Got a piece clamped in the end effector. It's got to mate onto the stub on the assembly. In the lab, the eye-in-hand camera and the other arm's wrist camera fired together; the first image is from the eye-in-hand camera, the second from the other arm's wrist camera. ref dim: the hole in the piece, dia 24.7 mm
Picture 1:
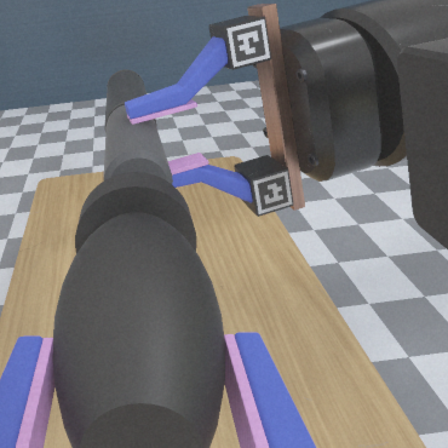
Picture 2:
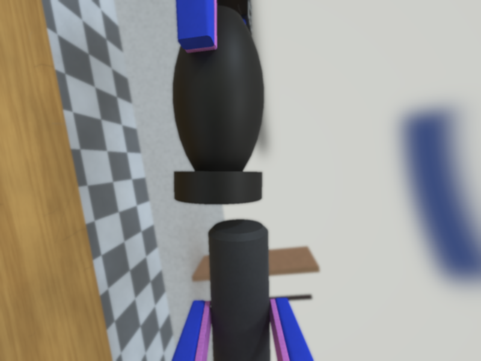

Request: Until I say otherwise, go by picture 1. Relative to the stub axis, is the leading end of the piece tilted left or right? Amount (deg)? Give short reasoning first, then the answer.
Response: Leading end at (135, 224)
50 mm back along its center line: (139, 364)
If it were straight, that would be at (149, 370)
The difference has a component of 9.4 px left
At about 5.42 px/mm, that's 9.4 / 5.42 = 1.7 mm
Its tail end leans asin(1.7 / 50) = 2° that way, so its leading end points right
So: 2° right
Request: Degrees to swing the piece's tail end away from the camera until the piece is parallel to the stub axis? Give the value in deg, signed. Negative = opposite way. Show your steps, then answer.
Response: If it were straight, the piece would be seen about 31° from end-on
It's seen about 29° from end-on
Its tail end leans 31 - 29 = 2° closer to the camera, so its leading end points farther from the camera
So: 2
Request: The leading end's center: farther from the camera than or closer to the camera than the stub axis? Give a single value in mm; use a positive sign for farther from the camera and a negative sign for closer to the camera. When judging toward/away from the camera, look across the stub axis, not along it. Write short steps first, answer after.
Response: Picture 1: leading end at (135, 224), stub at (138, 185)
Picture 2: leading end at (218, 197), stub at (237, 225)
Let g be the gap along the axis, d the offset away from picture 1's camera, and s the offset to the right in picture 1
s ≈ -2.3 mm
In picture 1 it looks 11.3 mm out along the axis: 0.44 g + 0.9 d + 0.02 s = 11.3
In picture 2 it looks 10.9 mm out along the axis: 0.96 g + 0.03 d - 0.28 s = 10.9
Solving: g = 10.4 mm, d = 7.5 mm
So: 7.5
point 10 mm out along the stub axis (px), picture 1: (140, 200)
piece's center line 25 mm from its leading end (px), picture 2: (219, 133)
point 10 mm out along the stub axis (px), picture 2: (237, 199)
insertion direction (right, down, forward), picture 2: [0.03, 1.00, 0.08]
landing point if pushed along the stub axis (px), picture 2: (219, 223)
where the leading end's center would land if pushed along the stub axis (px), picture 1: (133, 207)
